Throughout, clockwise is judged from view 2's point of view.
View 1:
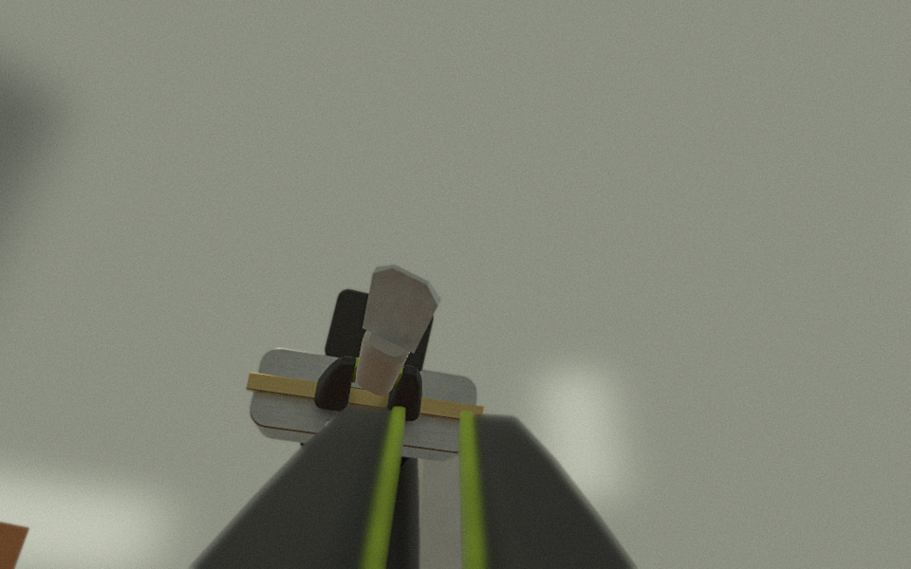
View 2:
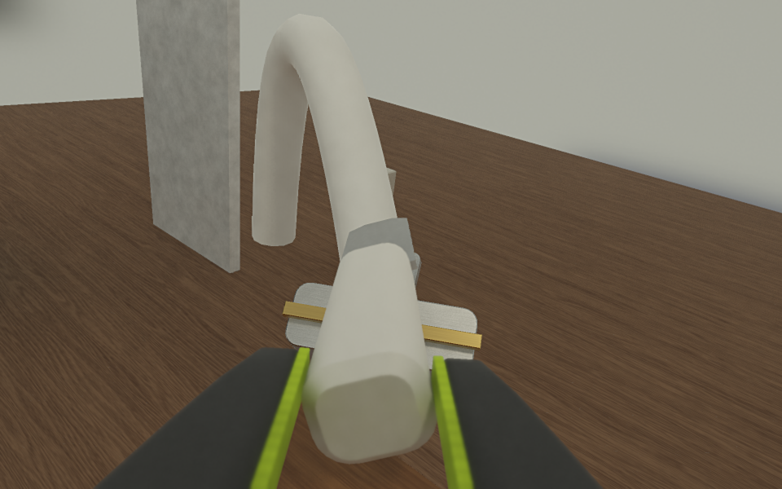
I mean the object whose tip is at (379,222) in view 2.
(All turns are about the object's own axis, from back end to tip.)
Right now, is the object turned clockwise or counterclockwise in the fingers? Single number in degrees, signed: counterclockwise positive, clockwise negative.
+18
